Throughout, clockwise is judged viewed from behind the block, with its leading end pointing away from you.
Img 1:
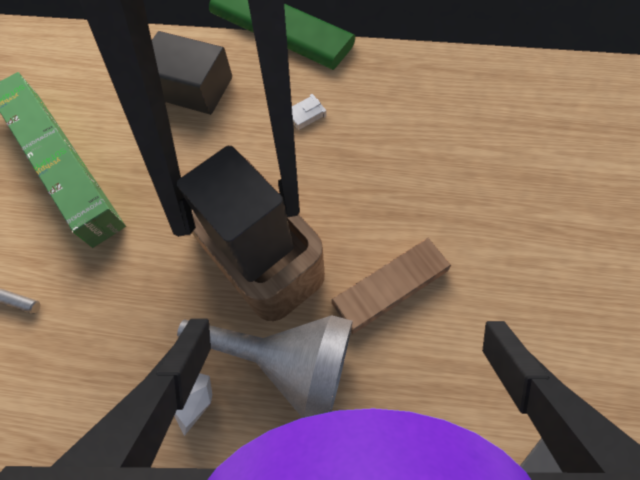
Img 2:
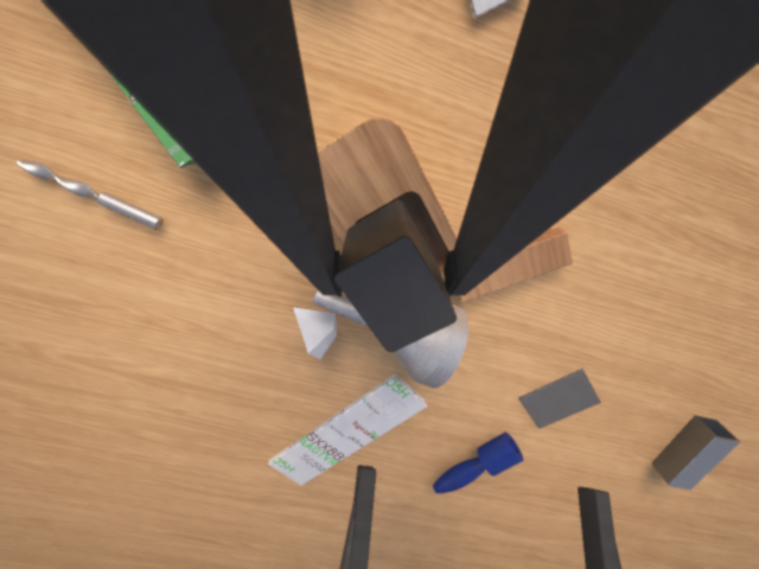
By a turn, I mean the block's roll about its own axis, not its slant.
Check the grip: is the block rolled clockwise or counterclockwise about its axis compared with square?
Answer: counterclockwise

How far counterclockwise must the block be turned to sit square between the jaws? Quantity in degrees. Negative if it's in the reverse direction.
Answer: -31

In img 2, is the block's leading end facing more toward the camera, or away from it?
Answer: away
